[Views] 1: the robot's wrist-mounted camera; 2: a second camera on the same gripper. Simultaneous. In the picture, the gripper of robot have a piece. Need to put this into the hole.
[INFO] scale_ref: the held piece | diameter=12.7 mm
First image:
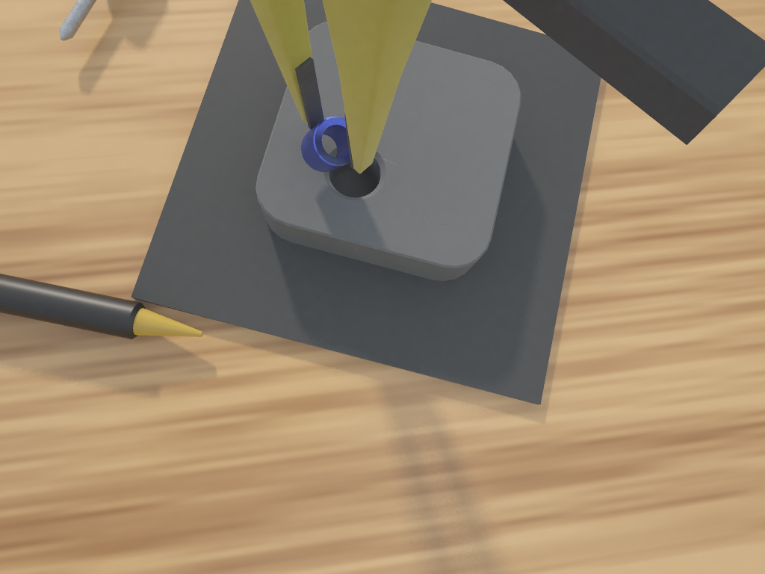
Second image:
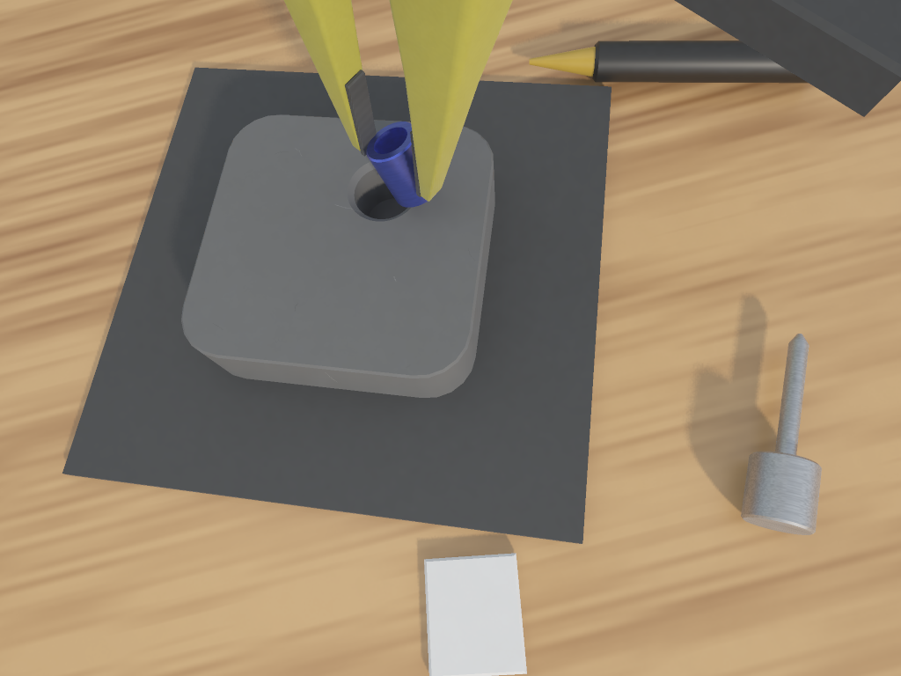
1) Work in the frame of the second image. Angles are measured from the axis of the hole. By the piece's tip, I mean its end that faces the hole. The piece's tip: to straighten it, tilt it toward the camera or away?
Away, by 19°.
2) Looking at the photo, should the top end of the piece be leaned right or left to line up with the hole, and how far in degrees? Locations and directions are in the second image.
Right, 14°
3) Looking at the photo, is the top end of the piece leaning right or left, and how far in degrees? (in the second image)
Left, 14°
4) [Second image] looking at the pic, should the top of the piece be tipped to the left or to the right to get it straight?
right
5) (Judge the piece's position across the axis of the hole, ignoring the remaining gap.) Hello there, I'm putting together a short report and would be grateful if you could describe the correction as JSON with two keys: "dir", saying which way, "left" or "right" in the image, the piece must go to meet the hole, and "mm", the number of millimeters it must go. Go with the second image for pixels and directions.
{"dir": "left", "mm": 8.6}
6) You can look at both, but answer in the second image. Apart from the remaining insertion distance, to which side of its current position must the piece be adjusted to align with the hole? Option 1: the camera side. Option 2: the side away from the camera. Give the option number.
2
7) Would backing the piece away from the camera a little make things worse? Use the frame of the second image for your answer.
No
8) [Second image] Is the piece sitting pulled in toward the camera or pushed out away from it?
Pulled in toward the camera, 5.5 mm.
